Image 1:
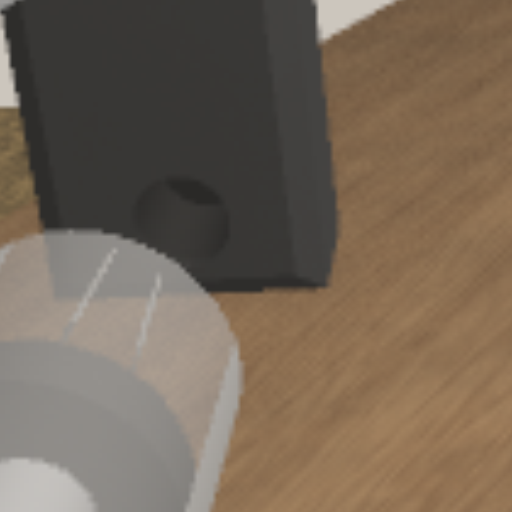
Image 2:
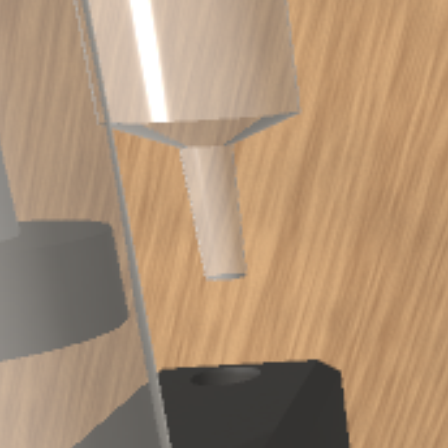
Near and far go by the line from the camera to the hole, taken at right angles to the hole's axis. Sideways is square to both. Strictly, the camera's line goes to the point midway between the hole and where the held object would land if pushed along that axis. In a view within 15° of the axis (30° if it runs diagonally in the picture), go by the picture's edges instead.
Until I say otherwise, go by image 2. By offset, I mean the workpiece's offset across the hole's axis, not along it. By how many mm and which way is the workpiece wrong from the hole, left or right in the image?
1.9 mm right
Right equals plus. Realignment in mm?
-1.9 mm
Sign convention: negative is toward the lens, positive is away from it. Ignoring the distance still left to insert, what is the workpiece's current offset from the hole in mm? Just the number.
-1.2
